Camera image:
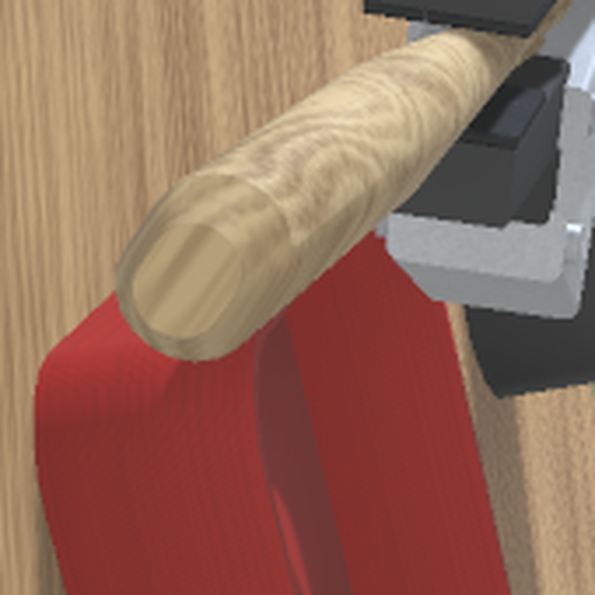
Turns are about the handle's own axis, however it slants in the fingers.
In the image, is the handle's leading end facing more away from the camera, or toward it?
Toward

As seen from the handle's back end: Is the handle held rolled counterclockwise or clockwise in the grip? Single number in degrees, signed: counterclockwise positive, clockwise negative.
28.0

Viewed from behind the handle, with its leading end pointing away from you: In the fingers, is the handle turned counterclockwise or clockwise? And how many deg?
28.0 deg counterclockwise

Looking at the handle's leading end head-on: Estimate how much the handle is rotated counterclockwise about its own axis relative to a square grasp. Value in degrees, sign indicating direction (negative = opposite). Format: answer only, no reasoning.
-28.0

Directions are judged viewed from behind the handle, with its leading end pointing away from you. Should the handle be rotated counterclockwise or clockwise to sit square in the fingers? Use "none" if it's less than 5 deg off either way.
Clockwise
